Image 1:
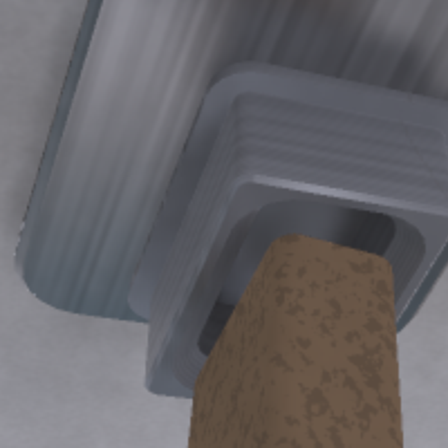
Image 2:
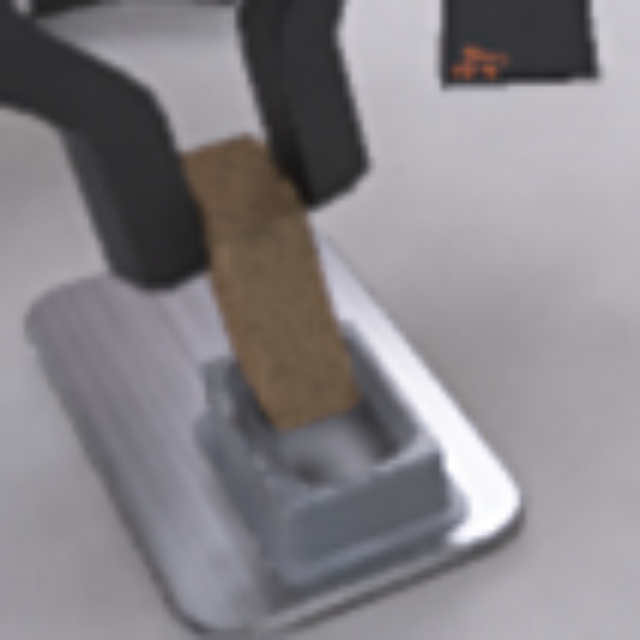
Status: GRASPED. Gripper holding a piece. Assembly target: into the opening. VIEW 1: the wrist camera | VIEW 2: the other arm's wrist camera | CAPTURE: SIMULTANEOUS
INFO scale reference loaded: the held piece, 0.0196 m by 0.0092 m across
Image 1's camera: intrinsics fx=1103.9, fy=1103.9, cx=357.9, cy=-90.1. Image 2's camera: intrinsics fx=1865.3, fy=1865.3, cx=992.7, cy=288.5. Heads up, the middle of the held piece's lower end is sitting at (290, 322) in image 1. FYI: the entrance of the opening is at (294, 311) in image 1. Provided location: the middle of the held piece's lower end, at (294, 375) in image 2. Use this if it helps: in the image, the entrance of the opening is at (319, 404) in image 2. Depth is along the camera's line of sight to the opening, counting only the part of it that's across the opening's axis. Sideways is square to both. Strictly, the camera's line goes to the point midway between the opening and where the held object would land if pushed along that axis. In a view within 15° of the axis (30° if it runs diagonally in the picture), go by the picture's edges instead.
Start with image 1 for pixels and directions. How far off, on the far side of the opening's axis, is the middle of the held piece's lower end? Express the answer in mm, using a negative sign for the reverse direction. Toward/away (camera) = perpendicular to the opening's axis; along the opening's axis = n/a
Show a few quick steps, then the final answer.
Image 1: leading end at (290, 322), opening at (294, 311)
Image 2: leading end at (294, 375), opening at (319, 404)
Let g be the gap along the axis, d the offset away from image 1's camera, and s the offset to the right in image 1
s ≈ -0.3 mm
In image 1 it looks 0.7 mm out along the axis: 0.83 g + 0.56 d = 0.7
In image 2 it looks 3.7 mm out along the axis: 0.78 g - 0.51 d + 0.35 s = 3.7
Solving: g = 2.9 mm, d = -3.0 mm
Answer: -3.0

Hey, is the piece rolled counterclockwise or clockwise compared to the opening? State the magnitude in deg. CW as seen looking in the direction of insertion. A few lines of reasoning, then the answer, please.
Across its leading end, its midline runs from (240, 309) to (338, 334)
Matched to the opening, that would run from (240, 311) to (339, 332)
So it's rolled about 3° clockwise
Answer: clockwise, 3°

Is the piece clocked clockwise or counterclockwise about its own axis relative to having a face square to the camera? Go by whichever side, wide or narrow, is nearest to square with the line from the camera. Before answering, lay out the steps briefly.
Across its leading end, its midline runs from (240, 309) to (338, 334)
Square to the camera, that would run from (237, 321) to (342, 322)
So it's rolled about 20° clockwise
Answer: clockwise

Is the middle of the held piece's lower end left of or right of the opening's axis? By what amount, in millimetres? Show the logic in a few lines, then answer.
Leading end at (290, 322), opening at (294, 311)
Gap along the axis ≈ 2.9 mm
Pushed straight in, it lands at (288, 288)
Its miss has a component of 4.4 px left
Scale that way ≈ 12.97 px/mm
Offset = 4.4 / 12.97 = 0.3 mm
Answer: left, 0.3 mm

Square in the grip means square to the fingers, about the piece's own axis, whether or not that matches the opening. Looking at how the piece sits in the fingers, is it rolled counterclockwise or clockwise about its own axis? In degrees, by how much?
clockwise, 20°

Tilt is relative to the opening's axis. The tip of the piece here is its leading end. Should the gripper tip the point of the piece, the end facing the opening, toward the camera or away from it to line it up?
Toward the camera

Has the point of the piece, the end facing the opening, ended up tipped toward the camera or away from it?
Away from it

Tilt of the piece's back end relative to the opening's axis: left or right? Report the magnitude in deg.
left, 3°

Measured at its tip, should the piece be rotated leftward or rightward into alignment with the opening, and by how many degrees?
Leftward, 3°
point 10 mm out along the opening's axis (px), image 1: (299, 435)
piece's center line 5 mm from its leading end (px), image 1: (288, 382)
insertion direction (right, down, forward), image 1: [-0.08, -0.58, 0.81]
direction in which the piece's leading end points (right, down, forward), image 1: [-0.03, -0.53, 0.85]
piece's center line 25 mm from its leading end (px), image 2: (236, 182)
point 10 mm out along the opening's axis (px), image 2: (306, 332)
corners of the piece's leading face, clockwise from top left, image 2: (235, 344), (304, 320), (356, 406), (284, 433)
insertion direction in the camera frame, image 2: [-0.07, 0.81, 0.58]
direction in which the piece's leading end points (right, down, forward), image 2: [0.01, 0.80, 0.60]
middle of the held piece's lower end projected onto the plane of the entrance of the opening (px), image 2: (298, 395)
